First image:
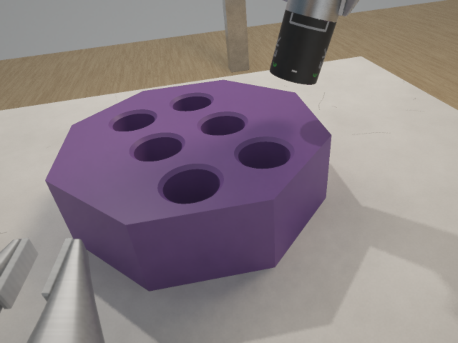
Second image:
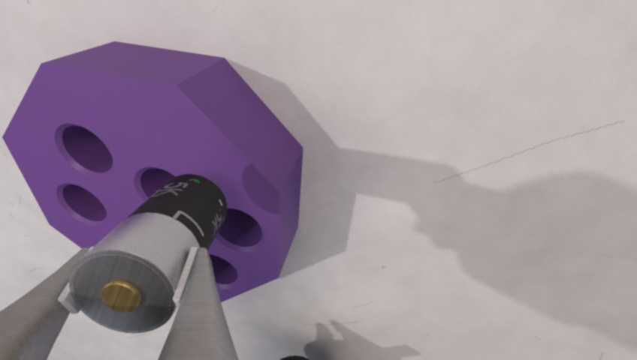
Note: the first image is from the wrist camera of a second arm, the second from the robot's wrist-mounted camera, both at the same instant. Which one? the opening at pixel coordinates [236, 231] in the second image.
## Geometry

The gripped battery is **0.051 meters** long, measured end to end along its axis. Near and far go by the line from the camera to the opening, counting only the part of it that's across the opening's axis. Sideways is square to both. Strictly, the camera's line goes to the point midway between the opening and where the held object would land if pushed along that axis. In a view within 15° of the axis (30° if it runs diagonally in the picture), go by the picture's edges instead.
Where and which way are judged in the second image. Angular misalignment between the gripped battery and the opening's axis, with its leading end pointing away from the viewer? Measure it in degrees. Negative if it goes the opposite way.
17

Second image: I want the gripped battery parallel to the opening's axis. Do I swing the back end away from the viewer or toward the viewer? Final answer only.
Away

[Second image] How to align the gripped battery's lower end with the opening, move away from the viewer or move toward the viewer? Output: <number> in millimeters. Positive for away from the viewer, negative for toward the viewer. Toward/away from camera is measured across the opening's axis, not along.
30.6

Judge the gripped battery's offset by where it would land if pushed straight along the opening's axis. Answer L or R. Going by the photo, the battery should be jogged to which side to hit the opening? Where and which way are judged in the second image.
R

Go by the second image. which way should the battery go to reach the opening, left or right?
right

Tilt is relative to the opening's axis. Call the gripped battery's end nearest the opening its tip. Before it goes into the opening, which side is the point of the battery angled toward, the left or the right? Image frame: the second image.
It's angled toward the left.
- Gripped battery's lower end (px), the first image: [292, 77]
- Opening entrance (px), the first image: [264, 151]
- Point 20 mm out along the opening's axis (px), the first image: [262, 115]
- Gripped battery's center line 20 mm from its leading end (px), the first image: [304, 38]
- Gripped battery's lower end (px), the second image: [194, 204]
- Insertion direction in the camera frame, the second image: [0.21, -0.56, 0.81]
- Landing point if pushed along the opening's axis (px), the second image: [223, 169]
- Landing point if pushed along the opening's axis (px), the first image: [291, 119]

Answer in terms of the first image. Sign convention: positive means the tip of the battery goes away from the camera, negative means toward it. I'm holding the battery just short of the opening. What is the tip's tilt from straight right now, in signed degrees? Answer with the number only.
-7

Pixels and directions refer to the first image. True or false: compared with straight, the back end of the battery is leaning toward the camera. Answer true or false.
false
